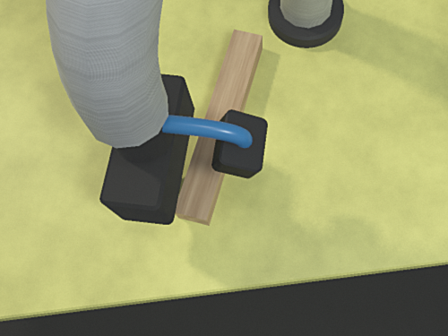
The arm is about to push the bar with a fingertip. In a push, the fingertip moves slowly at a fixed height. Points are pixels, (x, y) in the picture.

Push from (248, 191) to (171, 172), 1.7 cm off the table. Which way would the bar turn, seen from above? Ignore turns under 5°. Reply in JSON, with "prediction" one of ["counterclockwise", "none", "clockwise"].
{"prediction": "clockwise"}
